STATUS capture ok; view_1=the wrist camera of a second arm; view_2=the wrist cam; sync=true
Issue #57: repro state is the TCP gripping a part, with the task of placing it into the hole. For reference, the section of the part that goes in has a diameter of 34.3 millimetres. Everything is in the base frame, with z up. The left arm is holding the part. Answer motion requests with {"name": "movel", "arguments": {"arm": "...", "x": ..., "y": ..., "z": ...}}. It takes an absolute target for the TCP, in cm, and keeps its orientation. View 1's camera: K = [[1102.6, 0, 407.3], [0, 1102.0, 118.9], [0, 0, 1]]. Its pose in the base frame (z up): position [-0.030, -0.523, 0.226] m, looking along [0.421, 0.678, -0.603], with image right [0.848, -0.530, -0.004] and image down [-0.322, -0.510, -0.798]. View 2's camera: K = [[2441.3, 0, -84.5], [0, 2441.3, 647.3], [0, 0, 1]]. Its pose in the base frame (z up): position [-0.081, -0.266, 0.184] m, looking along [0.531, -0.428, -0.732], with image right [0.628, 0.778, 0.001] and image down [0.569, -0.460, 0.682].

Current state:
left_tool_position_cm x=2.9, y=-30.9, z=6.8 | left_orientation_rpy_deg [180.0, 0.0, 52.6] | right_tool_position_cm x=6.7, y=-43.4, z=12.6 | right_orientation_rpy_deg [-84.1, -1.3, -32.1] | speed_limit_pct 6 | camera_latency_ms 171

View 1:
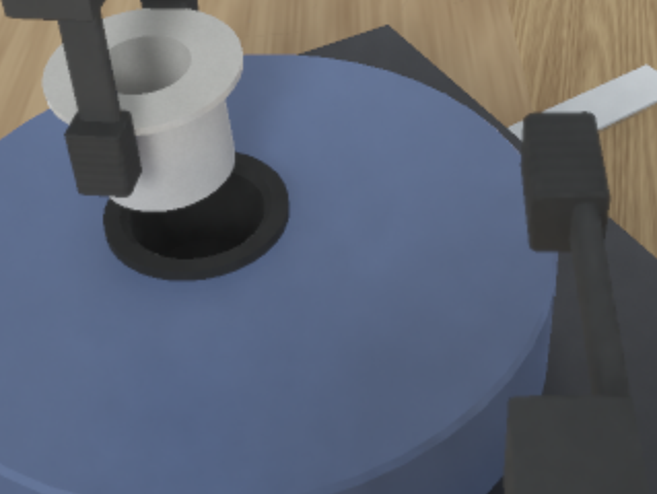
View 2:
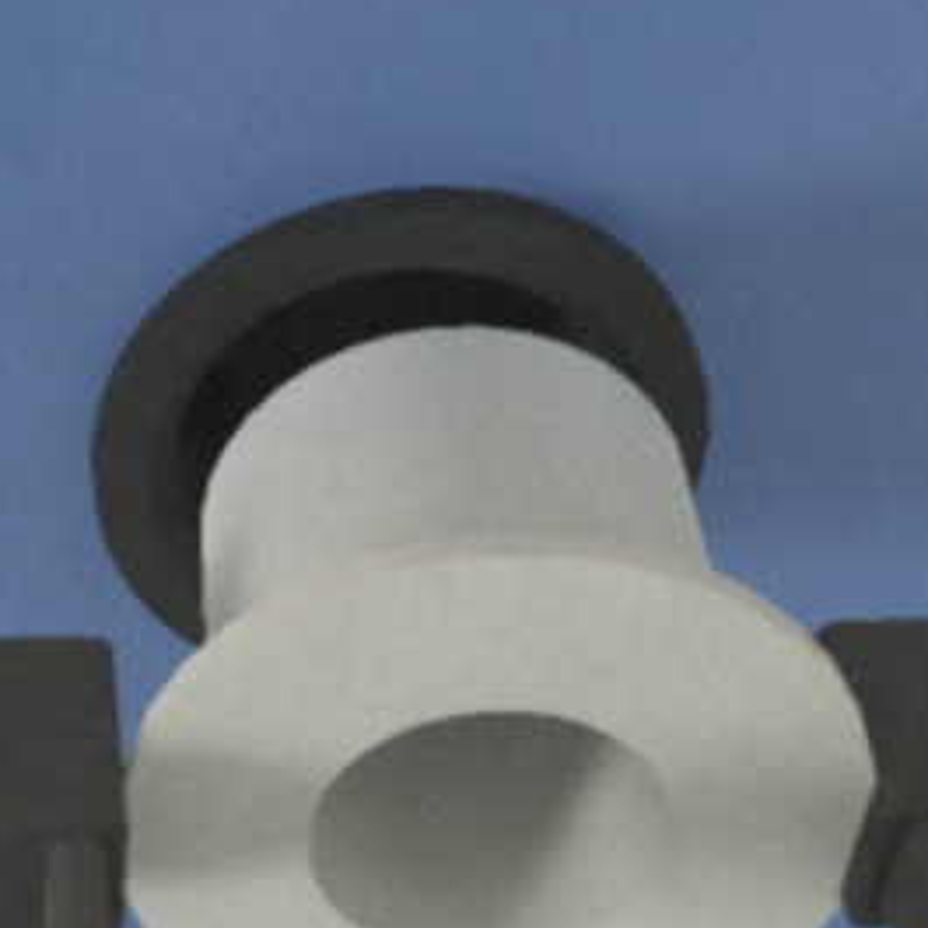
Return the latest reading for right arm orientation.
[-84.1, -1.3, -32.1]

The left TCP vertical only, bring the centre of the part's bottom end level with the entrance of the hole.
{"name": "movel", "arguments": {"arm": "left", "x": 2.9, "y": -30.9, "z": 5.4}}
